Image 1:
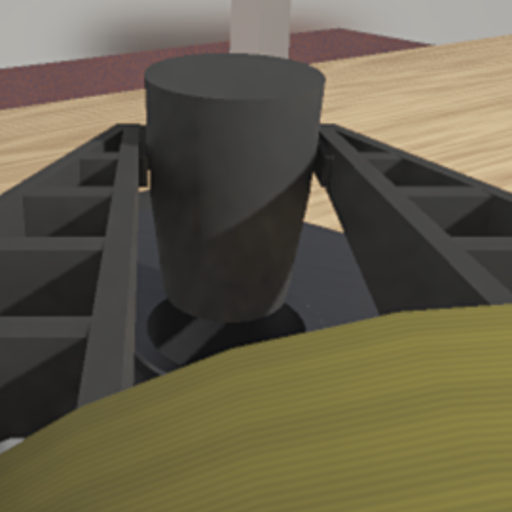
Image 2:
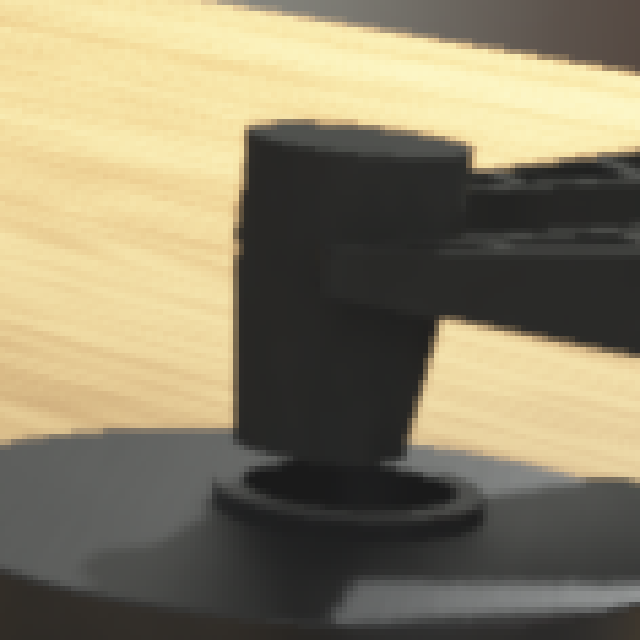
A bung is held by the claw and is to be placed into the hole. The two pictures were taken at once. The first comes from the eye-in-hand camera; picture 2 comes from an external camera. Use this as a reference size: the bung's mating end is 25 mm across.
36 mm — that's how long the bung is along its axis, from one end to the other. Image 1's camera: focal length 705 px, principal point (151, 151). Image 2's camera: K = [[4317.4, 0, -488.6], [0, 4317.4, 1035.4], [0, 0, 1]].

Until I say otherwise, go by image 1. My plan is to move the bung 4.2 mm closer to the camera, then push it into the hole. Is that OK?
Not yet. Swing the bung's tail end 2.2 degrees farther from the camera, pivoting on its lower end. Then make that move, and slide it straight in.
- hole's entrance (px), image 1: (225, 325)
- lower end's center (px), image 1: (224, 286)
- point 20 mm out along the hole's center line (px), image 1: (228, 212)
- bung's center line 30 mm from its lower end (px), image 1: (231, 113)
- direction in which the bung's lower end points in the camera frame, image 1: [0.00, 0.93, 0.36]
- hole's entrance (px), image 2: (349, 485)
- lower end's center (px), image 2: (318, 446)
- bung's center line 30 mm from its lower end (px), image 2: (352, 192)
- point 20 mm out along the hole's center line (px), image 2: (366, 319)
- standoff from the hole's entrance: 4.8 mm
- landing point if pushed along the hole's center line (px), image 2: (314, 485)
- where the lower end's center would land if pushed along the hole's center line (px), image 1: (223, 311)
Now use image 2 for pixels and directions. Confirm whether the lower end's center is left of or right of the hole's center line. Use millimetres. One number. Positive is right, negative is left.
-4.0
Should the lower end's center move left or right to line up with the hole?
right
